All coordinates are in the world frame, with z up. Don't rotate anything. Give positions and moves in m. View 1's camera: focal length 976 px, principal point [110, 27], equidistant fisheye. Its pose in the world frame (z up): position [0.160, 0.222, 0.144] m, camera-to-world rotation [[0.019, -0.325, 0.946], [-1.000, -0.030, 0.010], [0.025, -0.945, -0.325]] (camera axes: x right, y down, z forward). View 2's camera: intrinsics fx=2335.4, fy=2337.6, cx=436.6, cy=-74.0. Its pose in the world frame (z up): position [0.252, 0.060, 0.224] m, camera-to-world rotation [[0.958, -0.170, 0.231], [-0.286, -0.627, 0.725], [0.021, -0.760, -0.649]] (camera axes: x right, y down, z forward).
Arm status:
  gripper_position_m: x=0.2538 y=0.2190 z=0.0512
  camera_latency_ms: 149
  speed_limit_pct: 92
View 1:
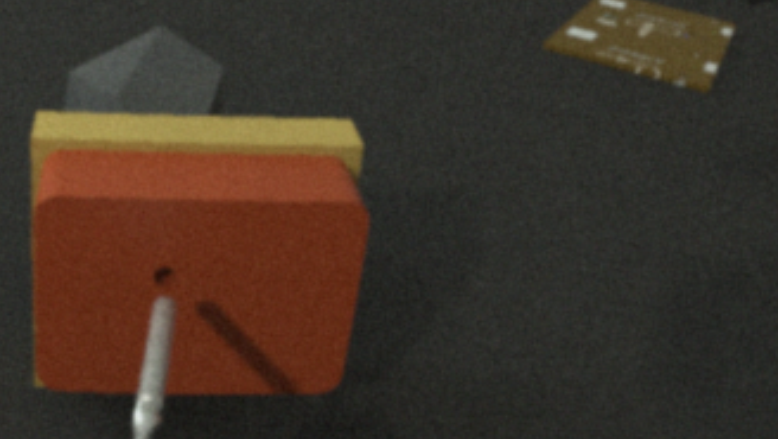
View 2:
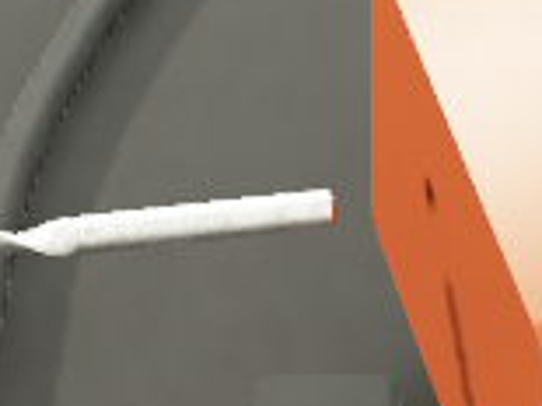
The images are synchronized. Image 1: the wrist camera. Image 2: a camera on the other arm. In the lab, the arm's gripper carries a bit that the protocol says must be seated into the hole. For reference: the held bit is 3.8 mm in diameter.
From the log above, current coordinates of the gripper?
x=0.2538 y=0.2190 z=0.0512
